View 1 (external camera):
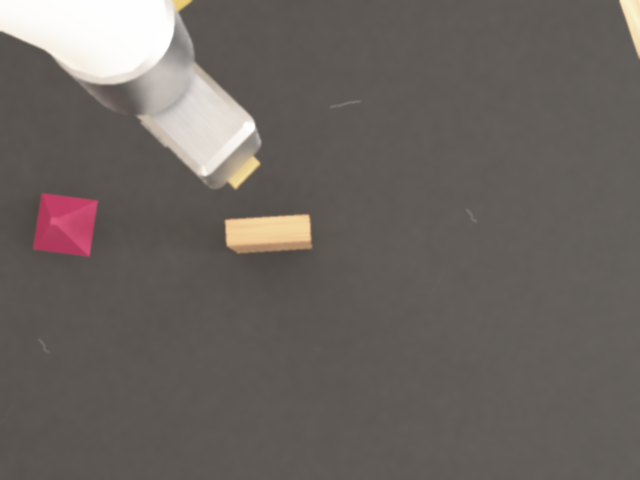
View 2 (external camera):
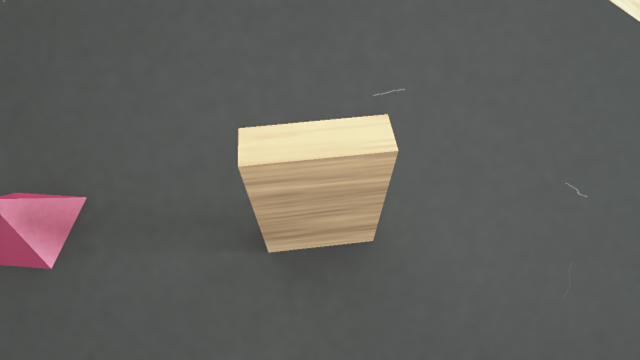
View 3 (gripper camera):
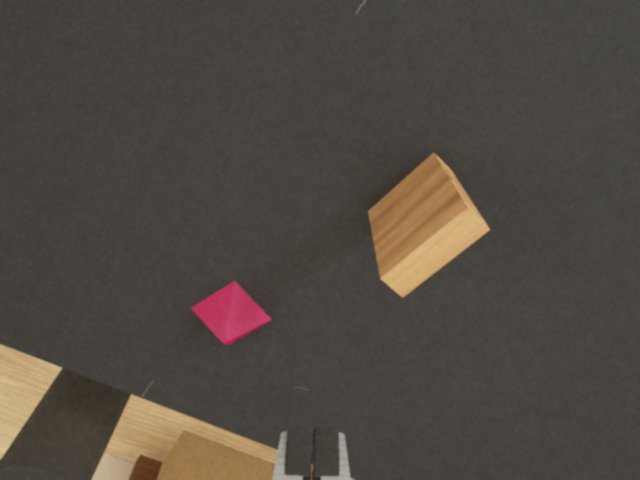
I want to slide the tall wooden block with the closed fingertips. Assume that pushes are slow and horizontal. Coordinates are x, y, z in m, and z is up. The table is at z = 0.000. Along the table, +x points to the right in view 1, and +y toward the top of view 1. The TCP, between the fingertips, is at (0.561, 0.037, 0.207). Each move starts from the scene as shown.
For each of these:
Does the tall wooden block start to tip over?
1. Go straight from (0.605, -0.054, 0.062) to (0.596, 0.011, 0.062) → Yes
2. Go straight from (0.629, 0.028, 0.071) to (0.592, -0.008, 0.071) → Yes
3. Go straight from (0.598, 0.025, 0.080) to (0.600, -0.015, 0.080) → Yes
